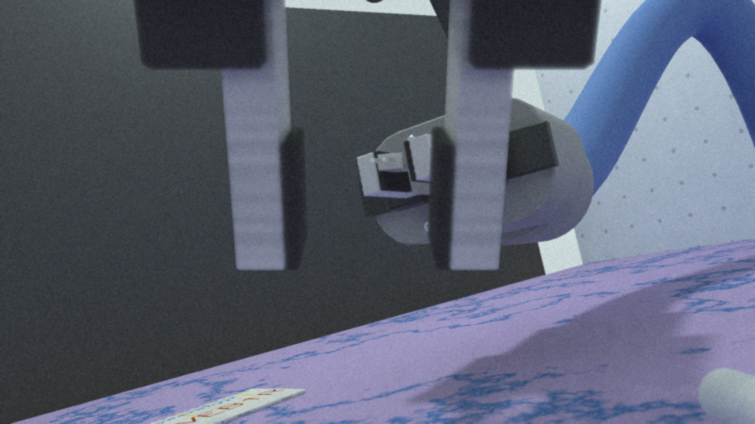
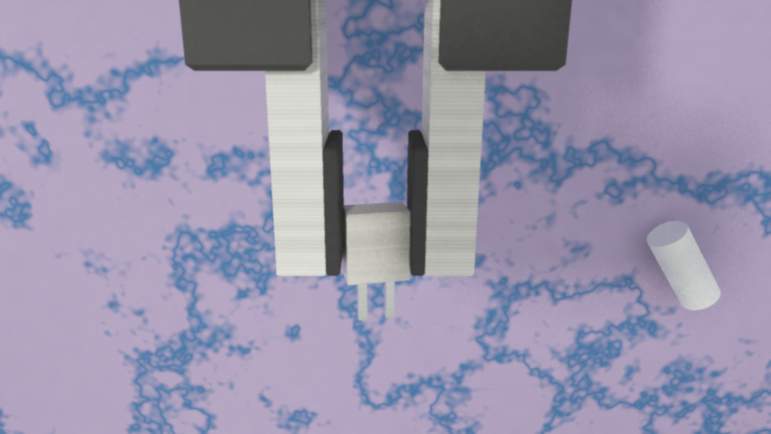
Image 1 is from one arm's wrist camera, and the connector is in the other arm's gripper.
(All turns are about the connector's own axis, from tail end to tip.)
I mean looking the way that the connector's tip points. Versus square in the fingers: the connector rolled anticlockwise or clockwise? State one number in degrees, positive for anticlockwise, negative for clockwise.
11

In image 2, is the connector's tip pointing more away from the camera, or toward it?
Away

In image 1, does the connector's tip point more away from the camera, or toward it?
Toward

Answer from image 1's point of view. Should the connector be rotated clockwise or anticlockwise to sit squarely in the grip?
Anticlockwise

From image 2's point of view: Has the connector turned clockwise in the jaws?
No

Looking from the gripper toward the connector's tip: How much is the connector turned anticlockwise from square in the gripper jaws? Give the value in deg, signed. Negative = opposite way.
11
